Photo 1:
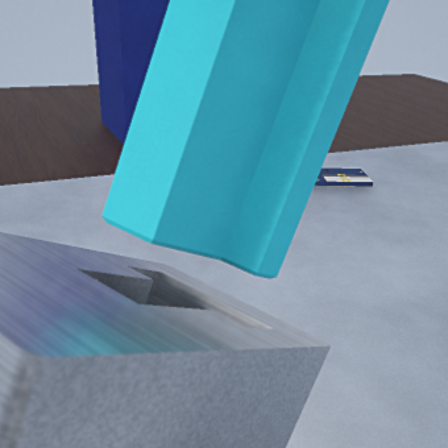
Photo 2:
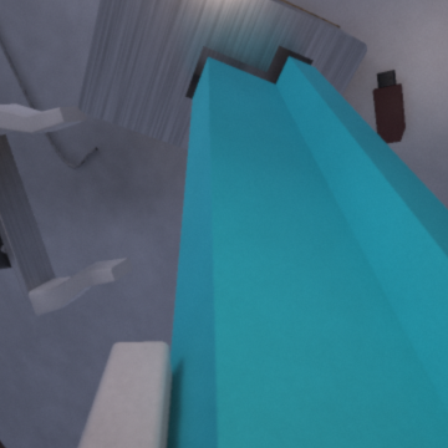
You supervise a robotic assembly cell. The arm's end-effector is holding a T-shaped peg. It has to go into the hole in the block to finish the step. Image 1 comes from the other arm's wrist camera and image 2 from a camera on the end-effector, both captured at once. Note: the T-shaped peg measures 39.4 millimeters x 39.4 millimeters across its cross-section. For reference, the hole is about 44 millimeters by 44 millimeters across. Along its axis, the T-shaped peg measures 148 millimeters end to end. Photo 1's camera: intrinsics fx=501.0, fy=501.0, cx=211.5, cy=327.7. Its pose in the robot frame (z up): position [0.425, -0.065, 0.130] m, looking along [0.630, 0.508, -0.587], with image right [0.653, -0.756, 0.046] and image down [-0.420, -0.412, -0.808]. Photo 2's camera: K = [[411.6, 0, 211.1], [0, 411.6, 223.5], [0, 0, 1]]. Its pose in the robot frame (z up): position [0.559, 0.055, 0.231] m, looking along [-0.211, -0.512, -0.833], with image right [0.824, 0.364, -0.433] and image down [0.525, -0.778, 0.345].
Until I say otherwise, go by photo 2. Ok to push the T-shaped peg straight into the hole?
Yes. It's lined up and straight, so slide it straight in.
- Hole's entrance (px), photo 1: (167,292)
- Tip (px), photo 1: (178,245)
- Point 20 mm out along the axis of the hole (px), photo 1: (193,219)
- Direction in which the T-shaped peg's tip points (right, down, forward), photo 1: [-0.35, 0.91, 0.21]
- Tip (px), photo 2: (246,96)
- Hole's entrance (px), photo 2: (242,91)
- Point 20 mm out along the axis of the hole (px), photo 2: (246,106)
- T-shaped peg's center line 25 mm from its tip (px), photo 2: (252,117)
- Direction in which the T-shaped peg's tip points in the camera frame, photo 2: [-0.01, -0.55, 0.83]
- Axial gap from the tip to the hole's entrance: 12 mm
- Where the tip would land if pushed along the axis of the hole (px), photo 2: (244,87)
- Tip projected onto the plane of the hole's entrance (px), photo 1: (162,290)
